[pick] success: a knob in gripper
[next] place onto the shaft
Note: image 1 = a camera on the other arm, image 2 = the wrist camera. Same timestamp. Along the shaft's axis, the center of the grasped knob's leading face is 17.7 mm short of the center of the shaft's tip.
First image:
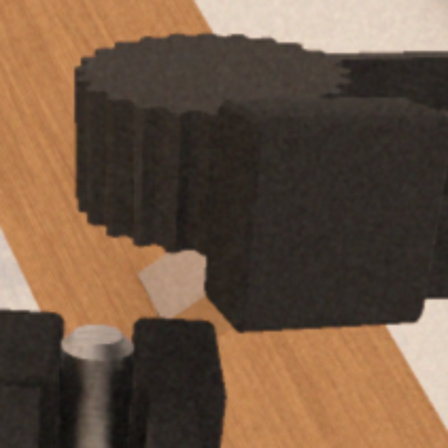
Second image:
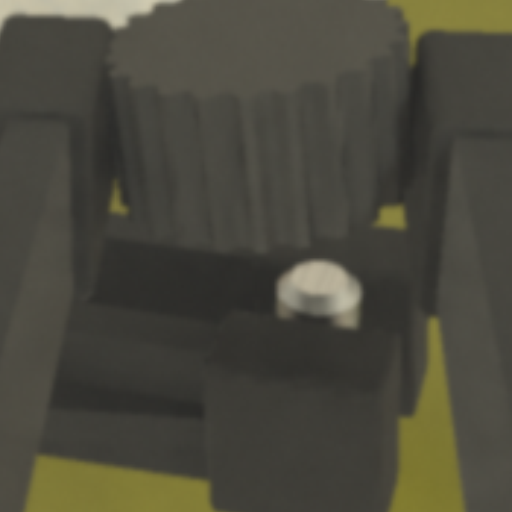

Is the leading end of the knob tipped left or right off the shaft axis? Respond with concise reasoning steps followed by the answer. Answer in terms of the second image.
Leading end at (267, 176)
10 mm back along its center line: (257, 75)
If it were straight, that would be at (269, 79)
The difference has a component of 13.1 px left
At about 11.29 px/mm, that's 13.1 / 11.29 = 1.2 mm
Its rear end leans asin(1.2 / 10) = 7° that way, so its leading end points right
=> right

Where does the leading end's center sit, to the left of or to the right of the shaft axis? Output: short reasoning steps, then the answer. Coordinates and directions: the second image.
Leading end at (267, 176), shaft at (319, 278)
Gap along the axis ≈ 17.7 mm
Pushed straight on, it lands at (263, 333)
Its miss has a component of 54.2 px left
Scale that way ≈ 10.06 px/mm
Offset = 54.2 / 10.06 = 5.4 mm
=> left

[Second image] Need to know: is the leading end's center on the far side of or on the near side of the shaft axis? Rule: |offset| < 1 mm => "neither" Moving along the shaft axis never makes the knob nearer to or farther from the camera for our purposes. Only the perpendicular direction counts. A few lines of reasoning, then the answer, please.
The second image: leading end at (267, 176), shaft at (319, 278)
The first image: leading end at (204, 199), shaft at (98, 334)
Let g be the gap along the axis, d the offset away from the second image's camera, and s the offset to the right in the second image
s ≈ -5.4 mm
In the second image it looks 8.8 mm out along the axis: 0.82 g + 0.58 d + 0.01 s = 8.8
In the first image it looks 10.5 mm across the axis (right is positive): -0.98 d - 0.22 s = 10.5
Solving: g = 17.5 mm, d = -9.5 mm
=> near side

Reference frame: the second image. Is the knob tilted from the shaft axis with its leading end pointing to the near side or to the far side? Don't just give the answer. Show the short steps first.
If it were straight, the knob would be seen about 58° from end-on
It's seen about 63° from end-on
Its rear end leans 63 - 58 = 5° to the far side, so its leading end points to the near side
=> near side

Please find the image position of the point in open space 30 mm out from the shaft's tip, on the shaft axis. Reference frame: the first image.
(112, 71)

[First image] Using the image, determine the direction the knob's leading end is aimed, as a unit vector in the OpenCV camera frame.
[0.02, 0.86, 0.51]

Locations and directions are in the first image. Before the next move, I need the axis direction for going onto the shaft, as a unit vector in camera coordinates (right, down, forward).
[-0.04, 0.92, 0.39]

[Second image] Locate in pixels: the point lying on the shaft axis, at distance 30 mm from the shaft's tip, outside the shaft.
(331, 11)

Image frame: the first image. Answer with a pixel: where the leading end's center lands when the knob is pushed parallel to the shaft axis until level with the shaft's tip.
(190, 350)

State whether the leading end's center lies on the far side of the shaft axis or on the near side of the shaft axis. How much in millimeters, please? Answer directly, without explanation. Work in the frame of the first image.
near side, 2.7 mm

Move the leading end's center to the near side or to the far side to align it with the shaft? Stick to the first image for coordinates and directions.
far side
